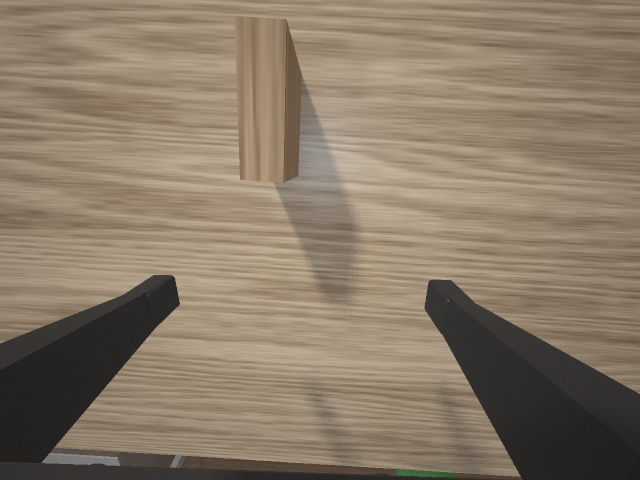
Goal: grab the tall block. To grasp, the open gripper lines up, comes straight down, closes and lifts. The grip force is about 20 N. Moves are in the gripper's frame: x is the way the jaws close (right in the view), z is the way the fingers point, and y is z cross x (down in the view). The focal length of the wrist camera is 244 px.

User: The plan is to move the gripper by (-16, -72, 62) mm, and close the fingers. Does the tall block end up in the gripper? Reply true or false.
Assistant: true

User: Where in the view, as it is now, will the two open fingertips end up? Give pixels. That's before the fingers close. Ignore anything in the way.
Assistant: (191, 124) and (372, 125)

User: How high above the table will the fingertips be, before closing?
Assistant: 23 mm

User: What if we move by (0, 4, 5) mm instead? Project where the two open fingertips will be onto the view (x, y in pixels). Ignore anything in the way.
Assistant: (186, 293) and (420, 298)

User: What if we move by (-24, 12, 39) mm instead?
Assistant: (180, 275) and (355, 278)
